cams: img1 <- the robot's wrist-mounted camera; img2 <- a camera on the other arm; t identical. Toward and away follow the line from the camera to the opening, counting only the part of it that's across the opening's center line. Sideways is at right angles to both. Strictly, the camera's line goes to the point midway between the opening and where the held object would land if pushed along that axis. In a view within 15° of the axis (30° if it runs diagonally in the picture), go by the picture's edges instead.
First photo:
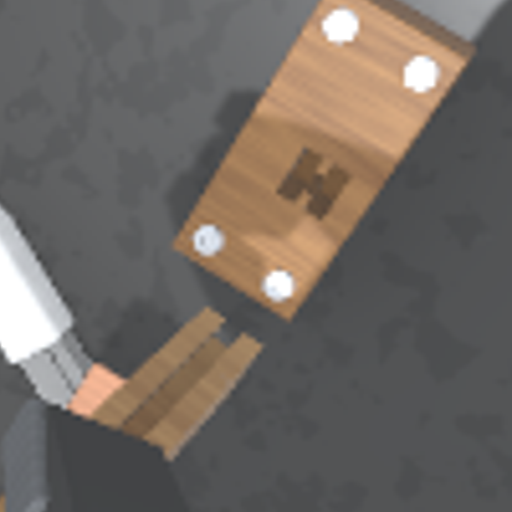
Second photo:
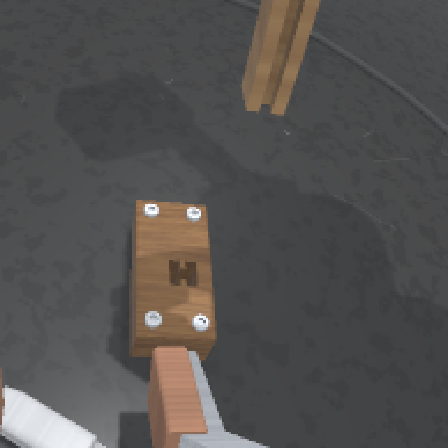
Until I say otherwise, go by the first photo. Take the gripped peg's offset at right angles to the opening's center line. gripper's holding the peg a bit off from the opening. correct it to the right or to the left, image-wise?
to the left
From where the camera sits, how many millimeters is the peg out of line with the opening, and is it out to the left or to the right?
2 mm, to the right
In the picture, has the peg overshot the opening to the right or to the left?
It has overshot to the right.
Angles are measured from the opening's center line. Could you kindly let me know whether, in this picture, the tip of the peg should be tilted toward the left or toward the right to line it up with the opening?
The tip should be tilted toward the left.
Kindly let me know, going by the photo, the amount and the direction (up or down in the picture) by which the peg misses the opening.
Down, 4 mm
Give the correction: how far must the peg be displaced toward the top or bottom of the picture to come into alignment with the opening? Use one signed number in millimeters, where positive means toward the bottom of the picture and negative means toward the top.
-4 mm
